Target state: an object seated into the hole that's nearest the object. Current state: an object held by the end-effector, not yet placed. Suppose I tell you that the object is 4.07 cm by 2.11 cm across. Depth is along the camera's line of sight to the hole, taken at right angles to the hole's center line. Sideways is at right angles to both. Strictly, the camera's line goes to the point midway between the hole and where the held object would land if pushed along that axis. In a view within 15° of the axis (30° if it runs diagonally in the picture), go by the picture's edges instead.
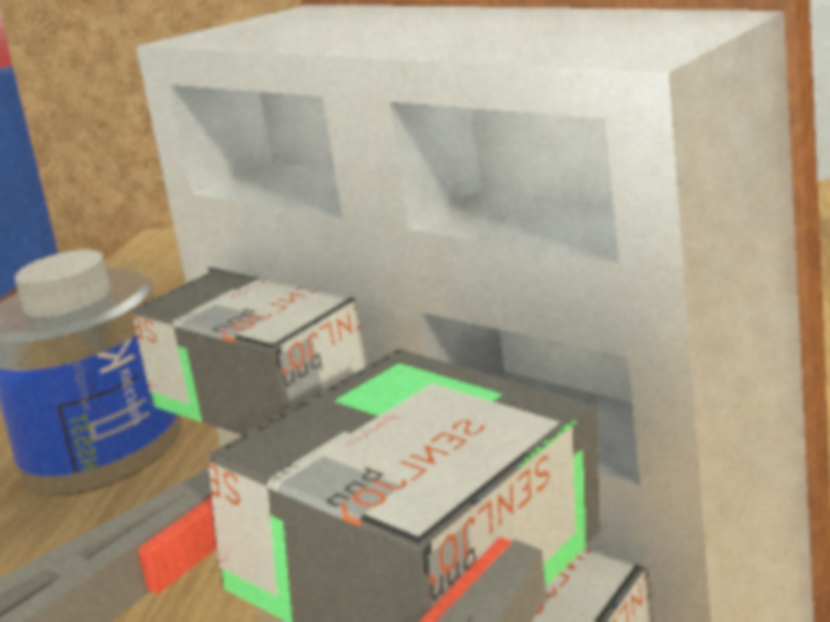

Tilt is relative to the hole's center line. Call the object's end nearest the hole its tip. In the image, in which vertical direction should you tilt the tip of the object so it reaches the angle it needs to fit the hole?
Up

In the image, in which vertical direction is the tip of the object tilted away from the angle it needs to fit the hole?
Down

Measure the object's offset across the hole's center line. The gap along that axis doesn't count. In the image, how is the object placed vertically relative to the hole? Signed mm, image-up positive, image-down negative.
-1.5 mm

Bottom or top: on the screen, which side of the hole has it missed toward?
bottom

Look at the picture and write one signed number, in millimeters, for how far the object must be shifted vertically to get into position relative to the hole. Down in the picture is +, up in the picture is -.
-1.5 mm

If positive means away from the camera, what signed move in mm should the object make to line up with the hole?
-2.3 mm

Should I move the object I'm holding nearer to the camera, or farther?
I should move it nearer.

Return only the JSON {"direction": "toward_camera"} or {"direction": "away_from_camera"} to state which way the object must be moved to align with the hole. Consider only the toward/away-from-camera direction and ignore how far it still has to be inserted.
{"direction": "toward_camera"}
